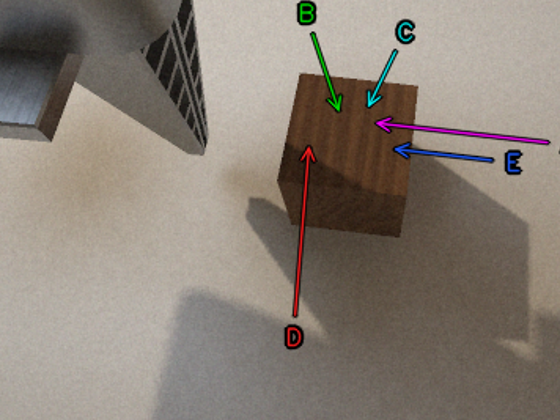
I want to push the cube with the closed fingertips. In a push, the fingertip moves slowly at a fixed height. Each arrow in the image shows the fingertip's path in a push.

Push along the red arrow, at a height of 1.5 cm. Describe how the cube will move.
It slides, and turns clockwise by about 50° (seen from above).
